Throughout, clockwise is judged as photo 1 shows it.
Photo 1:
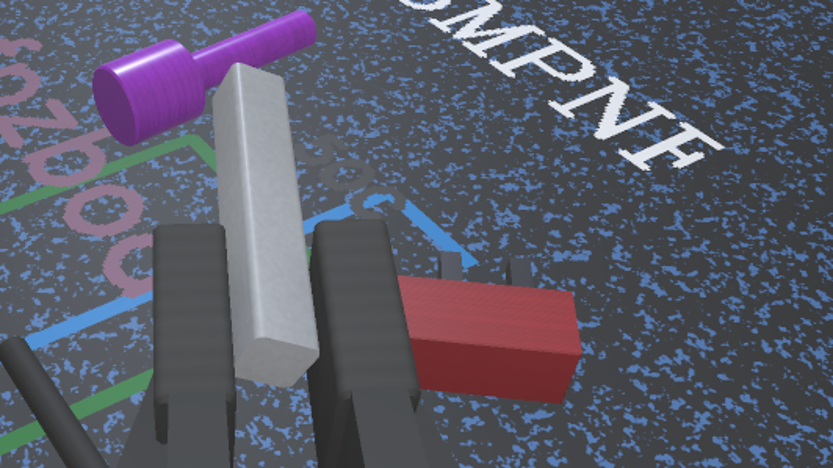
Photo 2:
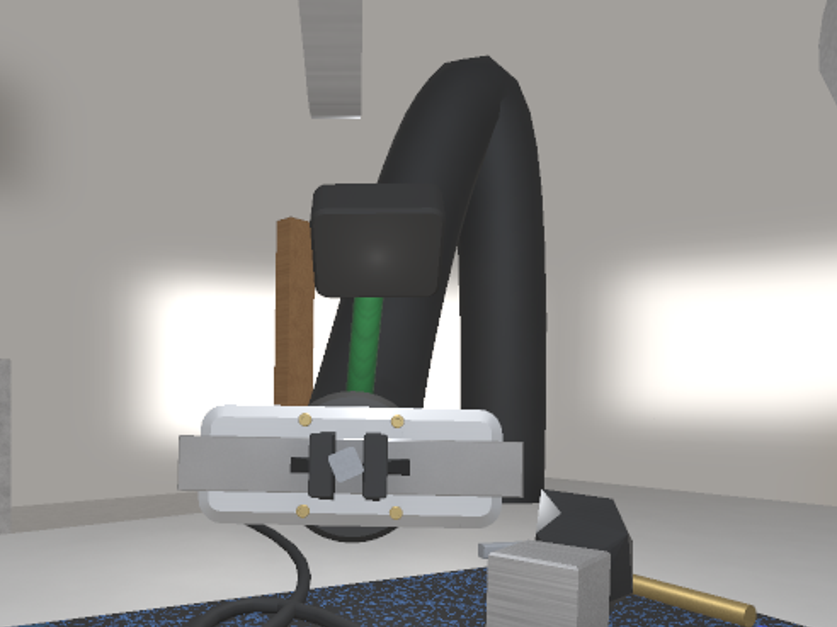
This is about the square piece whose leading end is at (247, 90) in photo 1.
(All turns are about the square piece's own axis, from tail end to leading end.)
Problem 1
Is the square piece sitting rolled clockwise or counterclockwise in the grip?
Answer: Clockwise
